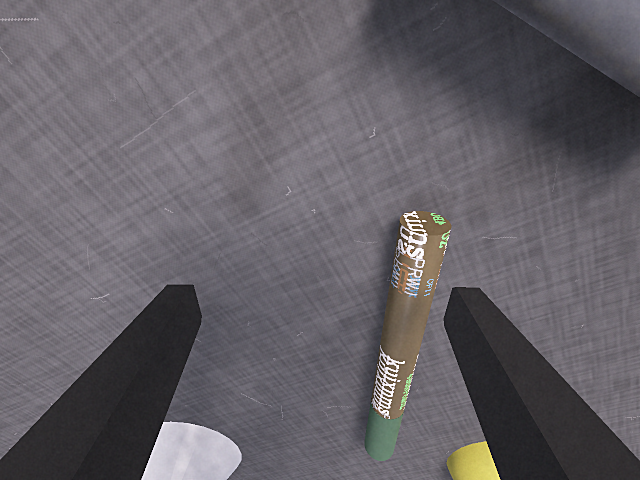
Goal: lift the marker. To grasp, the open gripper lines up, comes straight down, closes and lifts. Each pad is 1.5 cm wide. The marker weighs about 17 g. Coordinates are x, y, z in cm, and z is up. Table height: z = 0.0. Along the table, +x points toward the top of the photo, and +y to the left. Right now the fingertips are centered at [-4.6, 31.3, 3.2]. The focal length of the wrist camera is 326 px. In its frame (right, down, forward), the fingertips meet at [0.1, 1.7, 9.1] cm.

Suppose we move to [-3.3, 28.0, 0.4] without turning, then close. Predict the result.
It's held firmly, and lifts cleanly.

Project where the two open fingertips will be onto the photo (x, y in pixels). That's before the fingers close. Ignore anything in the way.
[315, 216] and [528, 217]

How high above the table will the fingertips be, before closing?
0.4 cm
